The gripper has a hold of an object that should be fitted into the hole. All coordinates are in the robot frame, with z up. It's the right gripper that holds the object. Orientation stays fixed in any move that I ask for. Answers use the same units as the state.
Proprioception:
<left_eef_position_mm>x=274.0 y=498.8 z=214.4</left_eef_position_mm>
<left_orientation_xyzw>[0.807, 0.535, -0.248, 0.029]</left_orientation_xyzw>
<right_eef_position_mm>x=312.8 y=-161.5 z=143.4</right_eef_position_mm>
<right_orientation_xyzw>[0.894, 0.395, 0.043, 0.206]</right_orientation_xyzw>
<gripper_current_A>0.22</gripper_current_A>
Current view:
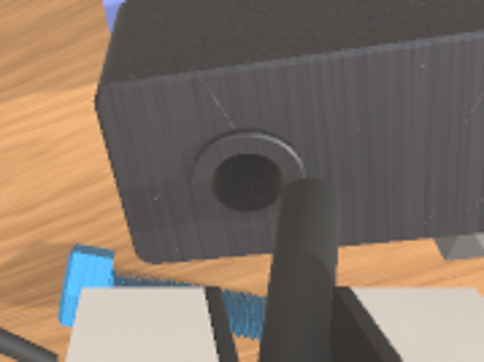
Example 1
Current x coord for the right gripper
312.8 mm
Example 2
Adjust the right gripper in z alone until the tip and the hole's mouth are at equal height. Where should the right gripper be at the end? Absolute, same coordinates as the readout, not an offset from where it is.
x=312.8 y=-161.5 z=139.2
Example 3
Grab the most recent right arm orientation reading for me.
[0.894, 0.395, 0.043, 0.206]
